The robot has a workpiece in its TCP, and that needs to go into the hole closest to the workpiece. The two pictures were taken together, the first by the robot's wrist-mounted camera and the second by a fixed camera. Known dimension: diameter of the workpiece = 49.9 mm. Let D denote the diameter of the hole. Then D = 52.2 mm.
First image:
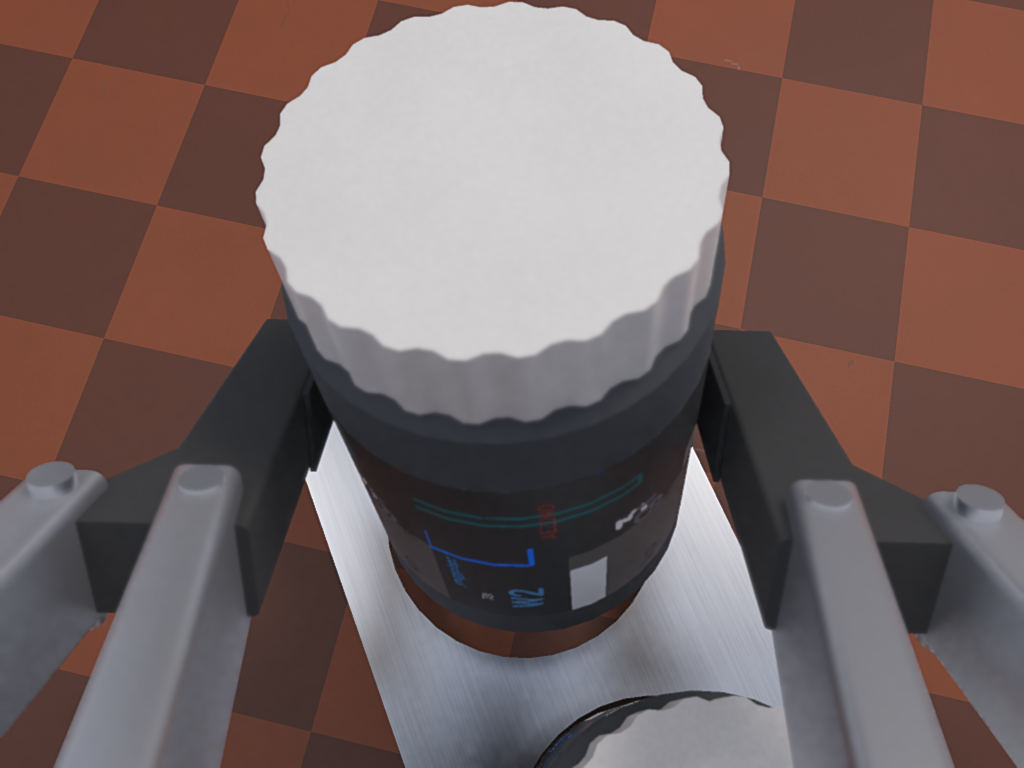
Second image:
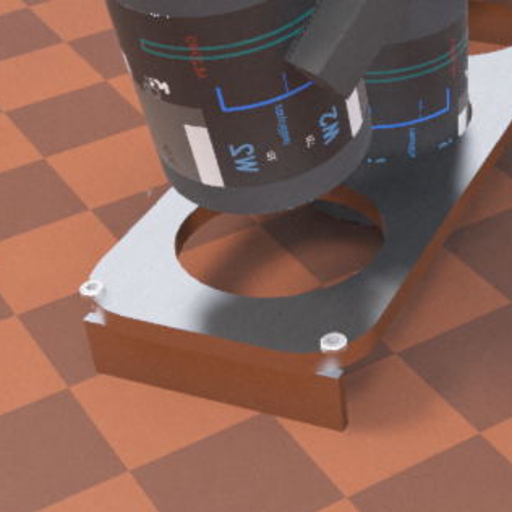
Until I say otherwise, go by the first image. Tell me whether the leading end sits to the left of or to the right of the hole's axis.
right
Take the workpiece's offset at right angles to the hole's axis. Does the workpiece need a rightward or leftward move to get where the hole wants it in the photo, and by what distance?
Leftward, 1.1 mm
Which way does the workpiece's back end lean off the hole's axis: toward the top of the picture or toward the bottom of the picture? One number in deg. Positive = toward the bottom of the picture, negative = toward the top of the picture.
-11
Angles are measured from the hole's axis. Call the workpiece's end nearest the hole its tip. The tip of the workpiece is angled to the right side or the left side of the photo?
It is angled to the right side.
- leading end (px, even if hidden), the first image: (531, 491)
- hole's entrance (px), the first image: (522, 518)
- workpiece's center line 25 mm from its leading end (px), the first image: (522, 421)
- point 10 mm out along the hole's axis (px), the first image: (523, 506)
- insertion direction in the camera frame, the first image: [-0.01, 0.34, 0.94]
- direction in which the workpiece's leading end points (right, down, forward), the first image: [0.07, 0.51, 0.86]
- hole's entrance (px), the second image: (280, 234)
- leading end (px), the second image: (268, 146)
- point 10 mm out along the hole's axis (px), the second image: (276, 199)
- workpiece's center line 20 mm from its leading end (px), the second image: (250, 78)
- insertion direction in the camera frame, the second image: [0.04, 0.76, 0.64]
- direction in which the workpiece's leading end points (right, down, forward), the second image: [0.11, 0.63, 0.77]
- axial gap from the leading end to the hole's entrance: 24.1 mm
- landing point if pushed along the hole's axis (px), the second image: (278, 231)
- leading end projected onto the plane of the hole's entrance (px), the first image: (528, 520)
